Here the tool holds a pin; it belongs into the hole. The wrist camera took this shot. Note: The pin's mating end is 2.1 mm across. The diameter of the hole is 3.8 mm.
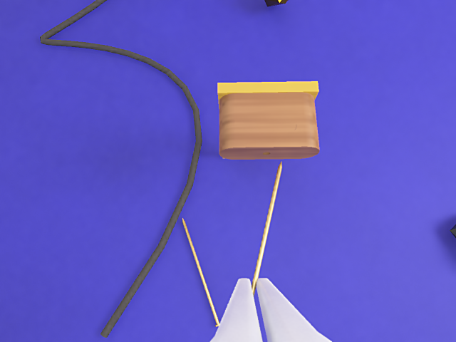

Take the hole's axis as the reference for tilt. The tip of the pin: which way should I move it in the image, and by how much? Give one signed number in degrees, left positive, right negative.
15°
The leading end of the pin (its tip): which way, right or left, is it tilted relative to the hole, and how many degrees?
Right, 15°
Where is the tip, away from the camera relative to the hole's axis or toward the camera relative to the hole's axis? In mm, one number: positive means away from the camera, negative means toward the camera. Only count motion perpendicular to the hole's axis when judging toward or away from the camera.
1.6
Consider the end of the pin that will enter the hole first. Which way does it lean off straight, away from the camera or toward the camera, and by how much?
Away from the camera, 4°
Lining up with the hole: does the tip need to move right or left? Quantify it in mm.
Left, 7.2 mm
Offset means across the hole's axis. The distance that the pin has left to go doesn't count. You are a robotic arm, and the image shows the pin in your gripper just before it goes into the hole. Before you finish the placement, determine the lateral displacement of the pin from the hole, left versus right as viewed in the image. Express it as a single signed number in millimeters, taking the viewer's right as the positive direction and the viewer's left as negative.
+7.2 mm
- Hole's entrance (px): [266, 153]
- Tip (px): [281, 161]
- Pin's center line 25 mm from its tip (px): [270, 208]
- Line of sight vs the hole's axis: 69°
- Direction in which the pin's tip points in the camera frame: [0.25, -0.91, 0.33]
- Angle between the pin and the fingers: 71°
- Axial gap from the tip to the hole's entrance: 4.2 mm
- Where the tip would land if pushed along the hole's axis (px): [280, 153]
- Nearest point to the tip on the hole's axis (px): [266, 161]
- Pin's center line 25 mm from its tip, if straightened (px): [284, 210]
